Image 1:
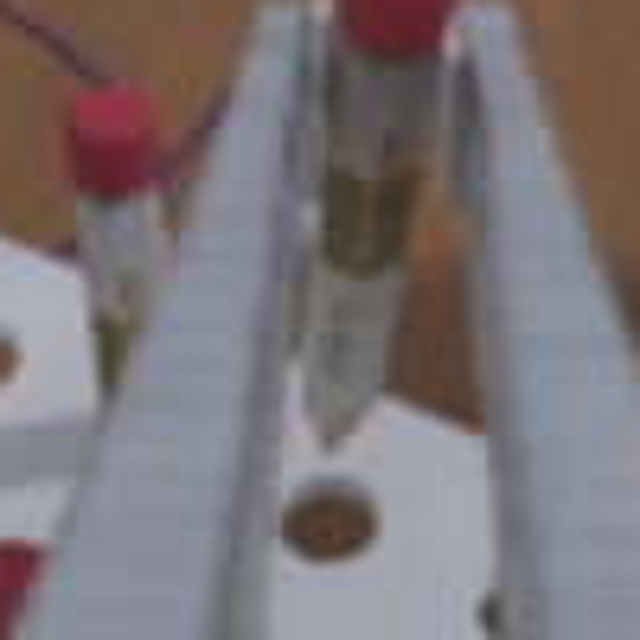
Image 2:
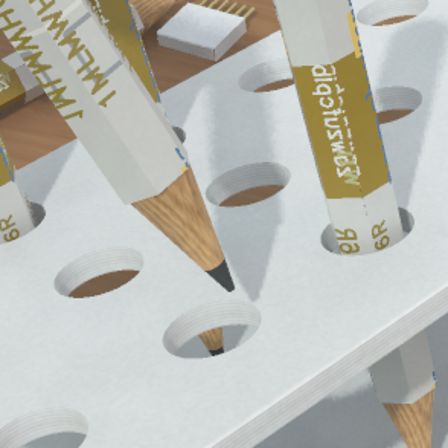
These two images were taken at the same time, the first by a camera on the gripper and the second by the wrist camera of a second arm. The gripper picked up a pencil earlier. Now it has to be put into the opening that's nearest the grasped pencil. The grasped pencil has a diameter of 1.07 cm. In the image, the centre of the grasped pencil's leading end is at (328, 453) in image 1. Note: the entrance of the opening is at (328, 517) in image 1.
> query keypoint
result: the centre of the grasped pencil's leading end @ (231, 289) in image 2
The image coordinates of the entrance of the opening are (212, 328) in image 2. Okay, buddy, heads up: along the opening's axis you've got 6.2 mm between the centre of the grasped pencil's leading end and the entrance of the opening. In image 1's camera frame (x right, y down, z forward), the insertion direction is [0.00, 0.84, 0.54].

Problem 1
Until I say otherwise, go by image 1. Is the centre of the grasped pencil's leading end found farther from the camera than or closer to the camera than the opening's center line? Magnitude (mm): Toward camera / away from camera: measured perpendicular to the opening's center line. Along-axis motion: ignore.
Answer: Farther, 4.9 mm
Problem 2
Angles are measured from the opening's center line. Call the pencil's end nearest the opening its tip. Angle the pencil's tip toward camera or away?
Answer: toward
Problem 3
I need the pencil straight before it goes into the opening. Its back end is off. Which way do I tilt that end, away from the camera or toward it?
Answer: Away from the camera.
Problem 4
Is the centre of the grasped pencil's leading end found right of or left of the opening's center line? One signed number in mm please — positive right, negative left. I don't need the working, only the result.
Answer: 0.2
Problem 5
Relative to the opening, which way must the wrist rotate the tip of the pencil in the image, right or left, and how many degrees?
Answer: Right, 4.3 degrees
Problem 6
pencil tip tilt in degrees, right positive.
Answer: -4.3
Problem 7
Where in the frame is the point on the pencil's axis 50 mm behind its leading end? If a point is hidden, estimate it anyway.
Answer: (358, 250)
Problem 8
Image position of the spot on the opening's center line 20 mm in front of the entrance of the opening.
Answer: (325, 410)
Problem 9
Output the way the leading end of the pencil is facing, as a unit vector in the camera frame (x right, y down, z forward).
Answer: [-0.09, 0.67, 0.74]
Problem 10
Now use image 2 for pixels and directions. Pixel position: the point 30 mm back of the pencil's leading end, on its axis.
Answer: (96, 89)
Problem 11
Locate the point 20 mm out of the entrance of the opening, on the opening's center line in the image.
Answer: (166, 194)
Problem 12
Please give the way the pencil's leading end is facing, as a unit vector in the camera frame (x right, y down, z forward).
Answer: [0.44, 0.67, 0.59]
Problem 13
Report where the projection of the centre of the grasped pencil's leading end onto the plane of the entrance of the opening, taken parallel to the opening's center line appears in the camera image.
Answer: (244, 329)
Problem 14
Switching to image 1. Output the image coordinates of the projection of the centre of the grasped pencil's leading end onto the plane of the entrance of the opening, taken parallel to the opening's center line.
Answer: (329, 485)
